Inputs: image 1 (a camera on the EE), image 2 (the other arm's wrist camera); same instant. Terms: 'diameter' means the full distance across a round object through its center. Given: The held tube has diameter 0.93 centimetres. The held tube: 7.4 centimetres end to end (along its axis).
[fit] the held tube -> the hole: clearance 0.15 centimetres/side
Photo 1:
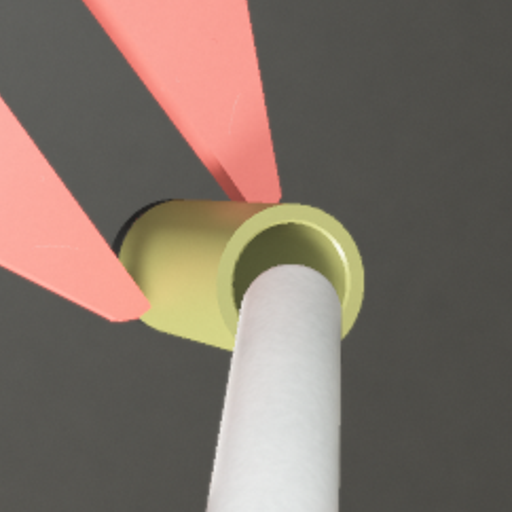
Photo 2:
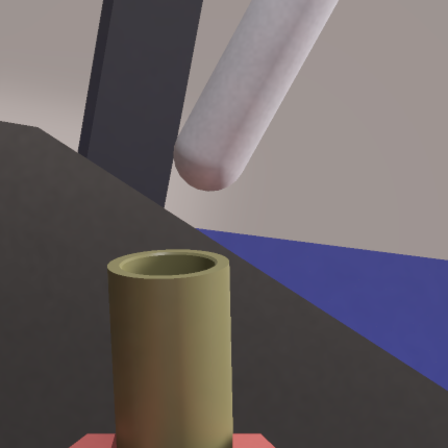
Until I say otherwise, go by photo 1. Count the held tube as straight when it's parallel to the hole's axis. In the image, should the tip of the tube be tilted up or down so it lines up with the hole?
down
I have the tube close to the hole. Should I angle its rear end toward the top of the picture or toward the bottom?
Top
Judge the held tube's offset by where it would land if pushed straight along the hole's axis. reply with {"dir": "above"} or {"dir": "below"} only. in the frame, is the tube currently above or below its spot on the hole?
{"dir": "below"}
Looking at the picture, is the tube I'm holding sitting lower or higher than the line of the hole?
lower
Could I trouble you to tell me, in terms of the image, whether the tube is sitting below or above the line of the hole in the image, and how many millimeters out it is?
Below, 1.1 mm
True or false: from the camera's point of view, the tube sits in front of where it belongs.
True
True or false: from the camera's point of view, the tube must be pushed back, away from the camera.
True
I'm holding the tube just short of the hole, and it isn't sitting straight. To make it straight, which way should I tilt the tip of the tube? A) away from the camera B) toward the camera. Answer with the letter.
B
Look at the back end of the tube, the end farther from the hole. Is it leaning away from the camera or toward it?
Toward it
